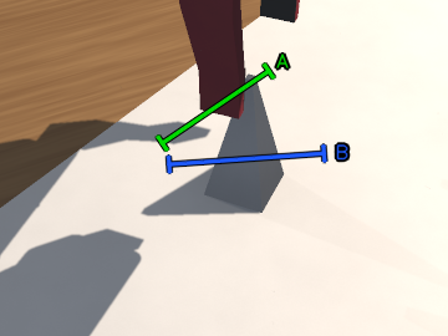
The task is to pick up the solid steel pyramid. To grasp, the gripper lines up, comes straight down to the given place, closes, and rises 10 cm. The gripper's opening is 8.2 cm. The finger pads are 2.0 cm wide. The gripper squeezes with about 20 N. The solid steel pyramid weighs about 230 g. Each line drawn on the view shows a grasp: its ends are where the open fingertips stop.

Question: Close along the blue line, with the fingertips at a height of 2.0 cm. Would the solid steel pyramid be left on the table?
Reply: No
